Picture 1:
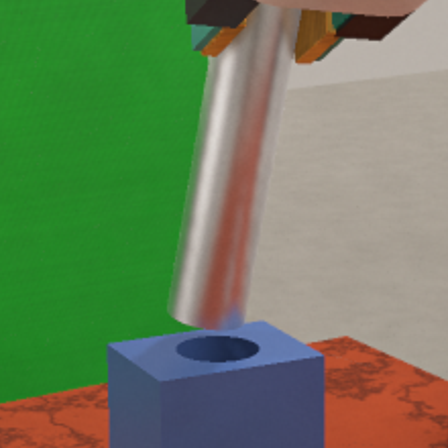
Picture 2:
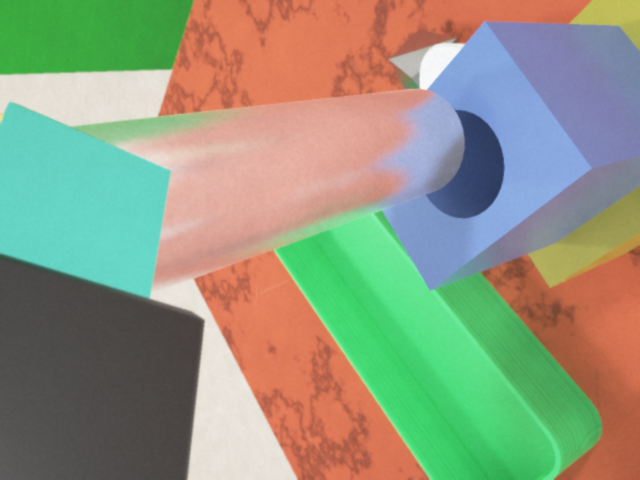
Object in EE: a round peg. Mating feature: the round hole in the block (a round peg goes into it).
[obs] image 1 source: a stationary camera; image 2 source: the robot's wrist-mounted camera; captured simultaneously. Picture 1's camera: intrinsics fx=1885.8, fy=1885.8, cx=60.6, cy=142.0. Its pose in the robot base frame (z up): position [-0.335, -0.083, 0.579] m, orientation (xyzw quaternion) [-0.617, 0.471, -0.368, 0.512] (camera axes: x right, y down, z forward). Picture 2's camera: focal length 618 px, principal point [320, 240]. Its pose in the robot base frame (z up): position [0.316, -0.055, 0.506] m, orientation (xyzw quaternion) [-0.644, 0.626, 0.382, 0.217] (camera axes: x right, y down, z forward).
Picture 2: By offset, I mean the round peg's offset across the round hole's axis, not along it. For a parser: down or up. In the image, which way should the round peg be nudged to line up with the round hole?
down
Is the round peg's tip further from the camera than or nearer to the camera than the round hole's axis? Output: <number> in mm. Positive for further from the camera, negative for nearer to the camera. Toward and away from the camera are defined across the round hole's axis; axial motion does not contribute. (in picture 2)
4.6
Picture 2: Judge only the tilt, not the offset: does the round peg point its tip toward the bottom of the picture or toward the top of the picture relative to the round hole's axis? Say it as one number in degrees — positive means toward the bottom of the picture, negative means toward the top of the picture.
-2.8
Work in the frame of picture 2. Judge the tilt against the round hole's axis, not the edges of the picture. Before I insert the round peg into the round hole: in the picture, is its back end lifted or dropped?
Dropped
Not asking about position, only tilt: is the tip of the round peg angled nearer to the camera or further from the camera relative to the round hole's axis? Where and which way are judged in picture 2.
further
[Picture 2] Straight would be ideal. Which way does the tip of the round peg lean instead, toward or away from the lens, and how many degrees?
Away from the lens, 10.2°
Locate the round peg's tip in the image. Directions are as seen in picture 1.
[205, 315]
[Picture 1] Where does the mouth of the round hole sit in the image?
[217, 348]
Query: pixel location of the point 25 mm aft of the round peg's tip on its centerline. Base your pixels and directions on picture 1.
[217, 250]
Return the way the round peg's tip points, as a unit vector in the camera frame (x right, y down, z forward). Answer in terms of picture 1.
[-0.14, 0.95, 0.27]
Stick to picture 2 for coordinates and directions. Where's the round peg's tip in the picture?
[416, 142]
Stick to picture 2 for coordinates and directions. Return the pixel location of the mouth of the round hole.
[457, 165]
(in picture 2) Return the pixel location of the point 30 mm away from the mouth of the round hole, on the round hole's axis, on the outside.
[381, 180]
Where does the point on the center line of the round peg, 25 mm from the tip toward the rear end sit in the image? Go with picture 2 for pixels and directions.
[363, 154]
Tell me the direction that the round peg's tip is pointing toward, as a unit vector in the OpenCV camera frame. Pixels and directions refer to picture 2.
[0.63, -0.24, 0.74]
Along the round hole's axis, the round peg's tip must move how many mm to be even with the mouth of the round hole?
10.0 mm
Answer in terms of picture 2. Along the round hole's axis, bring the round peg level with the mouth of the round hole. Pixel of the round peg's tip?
[440, 138]
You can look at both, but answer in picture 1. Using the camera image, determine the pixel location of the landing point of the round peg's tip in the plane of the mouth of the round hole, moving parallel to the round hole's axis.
[206, 341]
